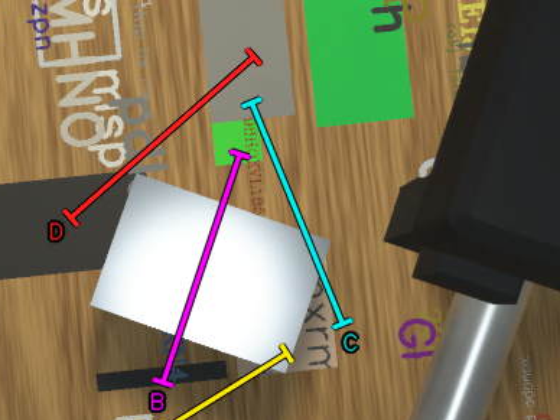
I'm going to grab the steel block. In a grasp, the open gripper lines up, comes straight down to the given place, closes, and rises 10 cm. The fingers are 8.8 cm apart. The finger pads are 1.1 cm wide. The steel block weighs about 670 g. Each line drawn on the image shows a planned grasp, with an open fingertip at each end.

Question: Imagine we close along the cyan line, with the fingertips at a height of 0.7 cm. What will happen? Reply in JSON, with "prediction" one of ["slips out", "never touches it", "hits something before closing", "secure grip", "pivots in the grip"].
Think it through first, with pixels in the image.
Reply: Open fingertips: [251, 102] and [342, 323]
Way in: clear.
The fingers overlap it by 1.7 cm from their tips.
They meet a corner or a slope.
That's too steep for friction to hold.
Answer: {"prediction": "slips out"}
